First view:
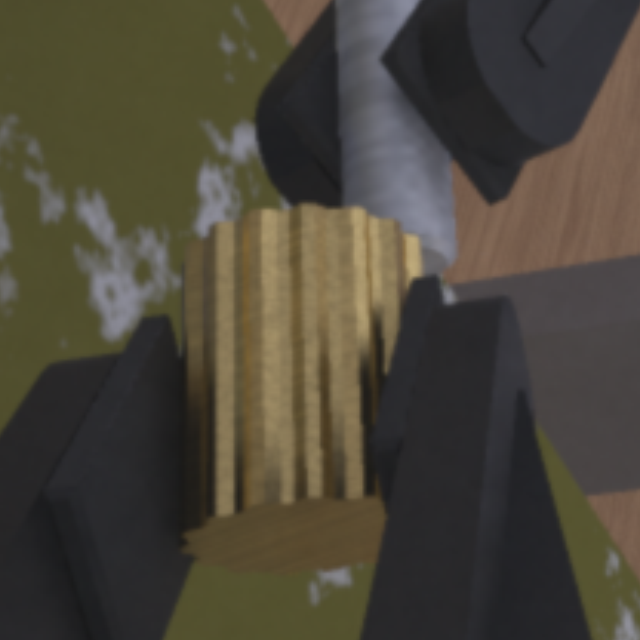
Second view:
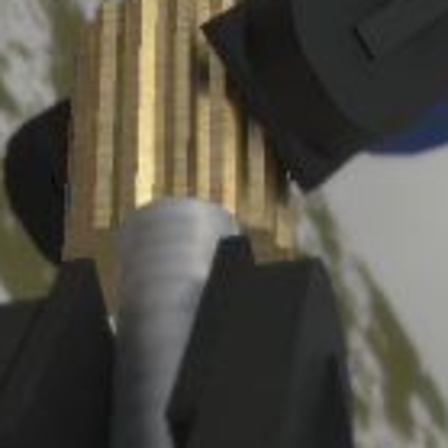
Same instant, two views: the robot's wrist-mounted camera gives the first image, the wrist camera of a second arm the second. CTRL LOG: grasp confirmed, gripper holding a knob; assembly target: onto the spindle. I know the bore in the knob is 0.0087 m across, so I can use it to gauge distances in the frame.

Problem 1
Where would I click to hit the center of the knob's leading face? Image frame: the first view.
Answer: (304, 257)

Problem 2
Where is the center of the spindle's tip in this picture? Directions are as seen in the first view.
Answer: (401, 265)

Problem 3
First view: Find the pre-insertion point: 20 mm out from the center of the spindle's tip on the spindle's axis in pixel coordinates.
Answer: (415, 518)

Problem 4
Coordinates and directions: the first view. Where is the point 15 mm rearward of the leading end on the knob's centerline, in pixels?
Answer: (309, 452)

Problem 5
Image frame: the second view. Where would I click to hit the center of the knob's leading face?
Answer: (180, 270)

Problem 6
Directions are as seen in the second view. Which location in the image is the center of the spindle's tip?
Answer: (179, 222)

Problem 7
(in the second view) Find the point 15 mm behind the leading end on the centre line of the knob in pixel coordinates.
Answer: (181, 109)

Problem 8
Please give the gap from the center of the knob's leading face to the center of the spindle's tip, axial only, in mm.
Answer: 1.2 mm

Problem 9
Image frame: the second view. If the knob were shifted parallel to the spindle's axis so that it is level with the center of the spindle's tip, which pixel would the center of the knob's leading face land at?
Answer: (180, 284)

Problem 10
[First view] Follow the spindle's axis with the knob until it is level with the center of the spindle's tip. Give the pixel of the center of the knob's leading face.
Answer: (304, 243)

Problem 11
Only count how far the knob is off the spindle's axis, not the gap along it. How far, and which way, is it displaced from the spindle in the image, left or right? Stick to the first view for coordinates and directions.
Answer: 7.0 mm left

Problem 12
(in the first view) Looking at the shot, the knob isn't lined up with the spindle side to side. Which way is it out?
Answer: Left

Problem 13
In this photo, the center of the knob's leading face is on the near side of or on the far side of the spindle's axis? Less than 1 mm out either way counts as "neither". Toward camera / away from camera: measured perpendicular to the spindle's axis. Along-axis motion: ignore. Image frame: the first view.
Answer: Near side

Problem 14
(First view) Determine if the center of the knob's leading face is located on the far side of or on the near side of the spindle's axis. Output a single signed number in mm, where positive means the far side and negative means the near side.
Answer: -4.8
